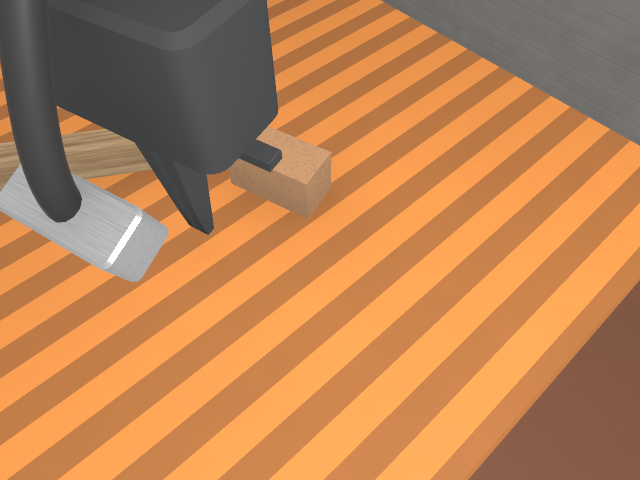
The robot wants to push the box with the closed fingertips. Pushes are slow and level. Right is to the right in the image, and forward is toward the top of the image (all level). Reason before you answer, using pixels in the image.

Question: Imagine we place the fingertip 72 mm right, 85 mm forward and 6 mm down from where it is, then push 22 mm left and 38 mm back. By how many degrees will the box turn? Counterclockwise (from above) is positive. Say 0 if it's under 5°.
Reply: Center of mass: [278, 168]
Path: [315, 139] to [284, 177]
The line of the push goes through the center of mass.
That leaves almost no lever to turn it.
Answer: 0
